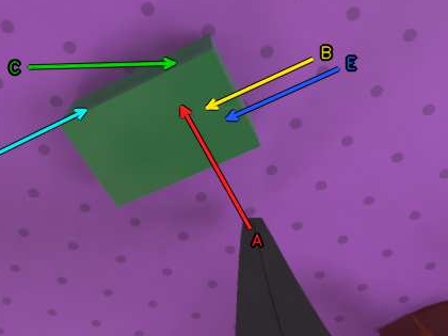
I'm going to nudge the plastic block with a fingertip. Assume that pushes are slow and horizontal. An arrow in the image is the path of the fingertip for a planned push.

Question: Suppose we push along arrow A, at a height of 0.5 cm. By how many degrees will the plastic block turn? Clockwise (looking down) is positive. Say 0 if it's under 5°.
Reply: -32
